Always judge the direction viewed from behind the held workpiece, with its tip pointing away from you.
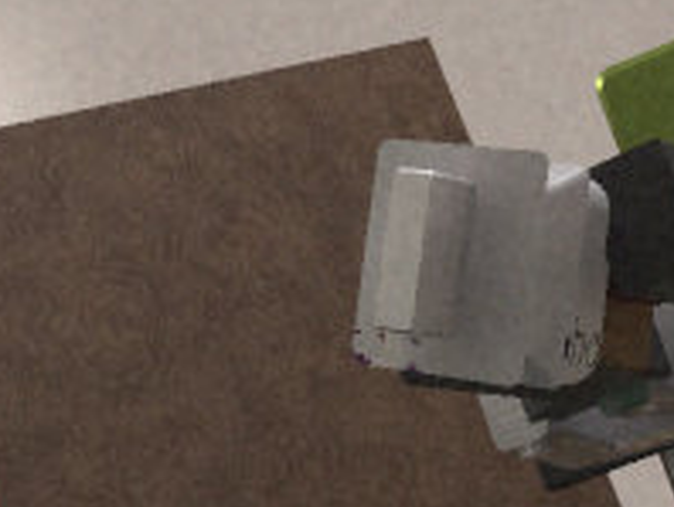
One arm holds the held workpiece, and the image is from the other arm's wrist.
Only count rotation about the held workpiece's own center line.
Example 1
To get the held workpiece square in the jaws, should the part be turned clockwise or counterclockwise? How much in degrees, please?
Clockwise, 29°
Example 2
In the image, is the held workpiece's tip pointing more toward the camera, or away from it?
Toward
